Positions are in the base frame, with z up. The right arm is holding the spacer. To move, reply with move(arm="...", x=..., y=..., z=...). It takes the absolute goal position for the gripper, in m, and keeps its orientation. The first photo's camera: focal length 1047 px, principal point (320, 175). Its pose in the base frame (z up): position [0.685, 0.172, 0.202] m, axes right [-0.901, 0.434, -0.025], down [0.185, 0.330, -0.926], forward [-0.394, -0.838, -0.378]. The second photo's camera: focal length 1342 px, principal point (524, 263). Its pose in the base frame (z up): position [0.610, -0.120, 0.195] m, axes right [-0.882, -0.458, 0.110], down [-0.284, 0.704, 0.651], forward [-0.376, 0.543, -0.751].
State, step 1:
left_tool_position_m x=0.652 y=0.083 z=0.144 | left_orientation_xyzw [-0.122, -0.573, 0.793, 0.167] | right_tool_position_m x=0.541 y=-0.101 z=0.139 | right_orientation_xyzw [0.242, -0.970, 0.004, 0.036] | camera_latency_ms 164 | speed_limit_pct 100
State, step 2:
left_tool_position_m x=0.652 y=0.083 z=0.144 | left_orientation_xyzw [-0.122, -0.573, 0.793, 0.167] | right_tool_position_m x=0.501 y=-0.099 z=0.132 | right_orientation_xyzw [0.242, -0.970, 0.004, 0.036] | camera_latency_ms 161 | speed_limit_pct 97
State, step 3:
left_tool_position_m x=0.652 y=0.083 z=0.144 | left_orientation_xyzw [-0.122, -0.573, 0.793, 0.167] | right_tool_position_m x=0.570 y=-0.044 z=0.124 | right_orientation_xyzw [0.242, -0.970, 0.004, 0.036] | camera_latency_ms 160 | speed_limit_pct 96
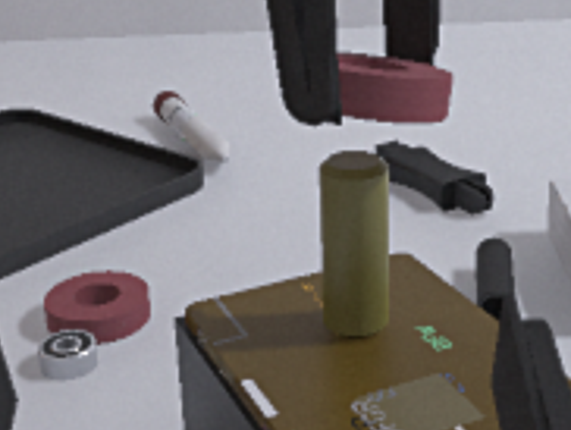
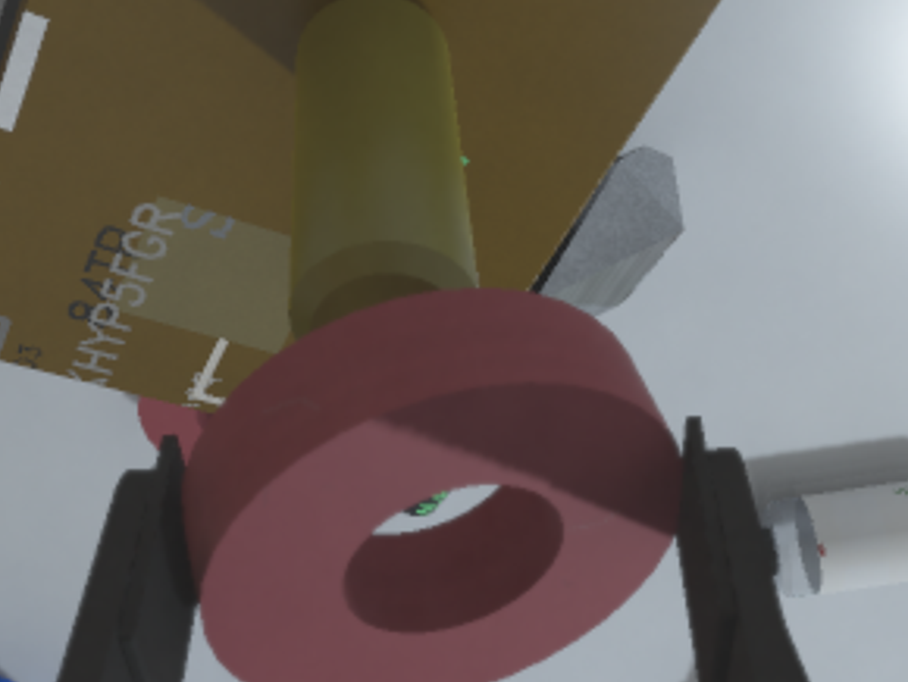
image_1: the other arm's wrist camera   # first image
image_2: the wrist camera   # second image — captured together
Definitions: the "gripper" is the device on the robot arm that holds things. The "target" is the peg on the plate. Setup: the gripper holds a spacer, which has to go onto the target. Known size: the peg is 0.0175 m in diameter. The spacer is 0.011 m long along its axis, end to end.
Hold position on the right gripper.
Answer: move(arm="right", x=0.570, y=-0.044, z=0.124)
